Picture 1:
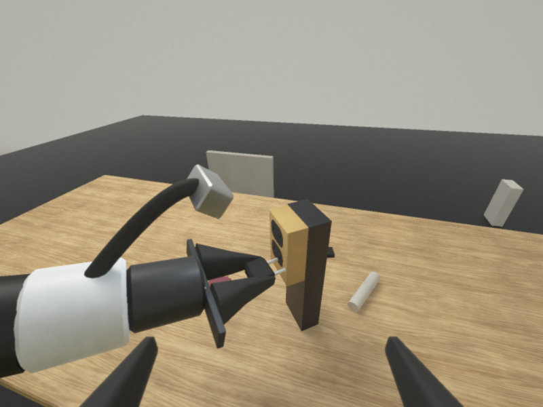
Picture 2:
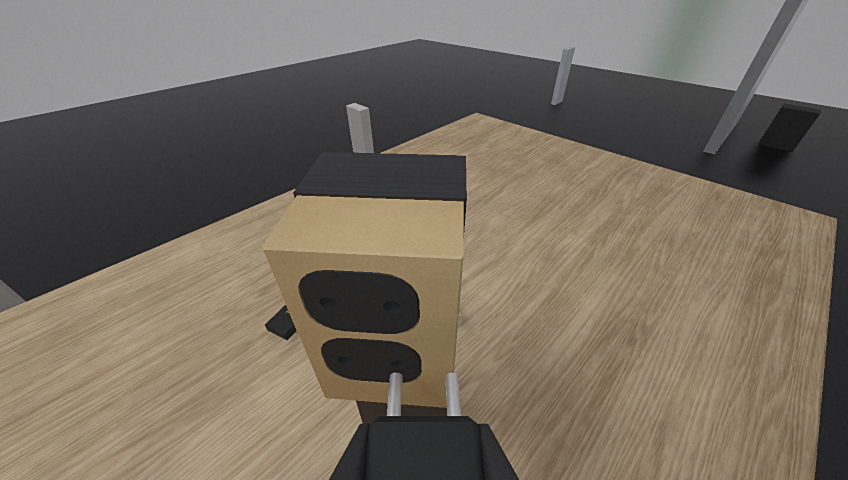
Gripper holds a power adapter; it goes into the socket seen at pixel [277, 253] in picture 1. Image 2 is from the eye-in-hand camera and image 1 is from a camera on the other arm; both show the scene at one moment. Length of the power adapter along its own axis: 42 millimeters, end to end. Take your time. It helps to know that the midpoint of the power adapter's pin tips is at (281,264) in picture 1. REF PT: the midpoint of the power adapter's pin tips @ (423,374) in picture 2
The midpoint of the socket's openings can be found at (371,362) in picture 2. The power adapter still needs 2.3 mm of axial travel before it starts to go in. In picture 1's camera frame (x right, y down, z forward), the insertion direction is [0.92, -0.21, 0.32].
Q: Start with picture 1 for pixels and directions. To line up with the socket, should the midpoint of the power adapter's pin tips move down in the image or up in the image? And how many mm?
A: up, 14 mm
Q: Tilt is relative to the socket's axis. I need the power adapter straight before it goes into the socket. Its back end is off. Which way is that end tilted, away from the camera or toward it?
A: Toward the camera.
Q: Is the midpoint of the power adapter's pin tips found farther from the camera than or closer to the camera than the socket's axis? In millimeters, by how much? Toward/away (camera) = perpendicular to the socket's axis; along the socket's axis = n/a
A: closer, 12 mm
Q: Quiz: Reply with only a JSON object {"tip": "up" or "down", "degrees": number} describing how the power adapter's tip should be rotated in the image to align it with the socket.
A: {"tip": "down", "degrees": 4}
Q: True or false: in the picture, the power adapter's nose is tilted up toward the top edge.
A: True
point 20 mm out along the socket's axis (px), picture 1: (262,257)
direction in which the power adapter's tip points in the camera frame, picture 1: [0.89, -0.25, 0.38]
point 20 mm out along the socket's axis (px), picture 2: (358,422)
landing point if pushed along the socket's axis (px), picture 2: (424,368)
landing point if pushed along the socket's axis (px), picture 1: (283,263)
